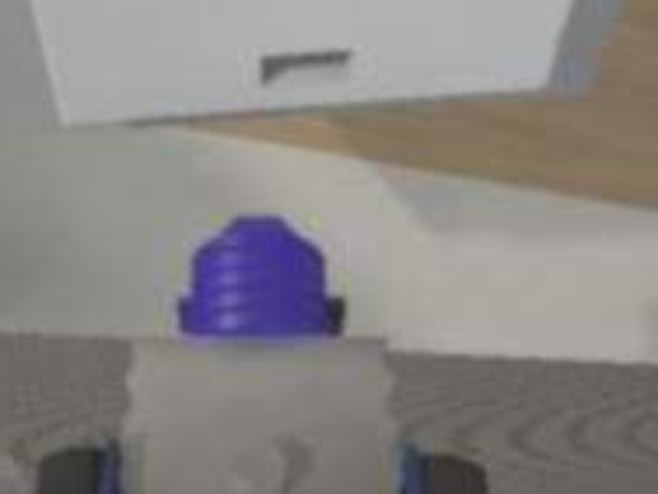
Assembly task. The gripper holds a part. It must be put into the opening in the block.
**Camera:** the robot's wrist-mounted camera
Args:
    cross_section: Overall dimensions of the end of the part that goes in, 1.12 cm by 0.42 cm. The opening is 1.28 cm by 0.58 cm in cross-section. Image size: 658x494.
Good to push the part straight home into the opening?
Not yet. Tilt the part's tail end 4.5° to the right, pivoting on its tip. Shift the part 9.1 mm to the right and 3.2 mm nearer to the camera. Then guide it straight in.

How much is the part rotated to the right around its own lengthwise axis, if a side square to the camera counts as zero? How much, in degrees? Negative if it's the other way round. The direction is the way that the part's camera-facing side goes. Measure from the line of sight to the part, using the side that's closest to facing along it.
0.4

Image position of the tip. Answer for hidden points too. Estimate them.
(257, 220)

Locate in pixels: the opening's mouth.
(306, 68)

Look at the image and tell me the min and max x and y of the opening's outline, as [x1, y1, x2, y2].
[260, 49, 353, 87]

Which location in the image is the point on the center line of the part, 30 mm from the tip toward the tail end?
(259, 434)

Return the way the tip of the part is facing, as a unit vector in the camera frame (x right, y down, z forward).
[0.01, -0.81, 0.59]

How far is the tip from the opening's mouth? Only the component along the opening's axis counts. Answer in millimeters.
23.1 mm

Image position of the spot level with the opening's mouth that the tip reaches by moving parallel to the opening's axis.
(244, 95)
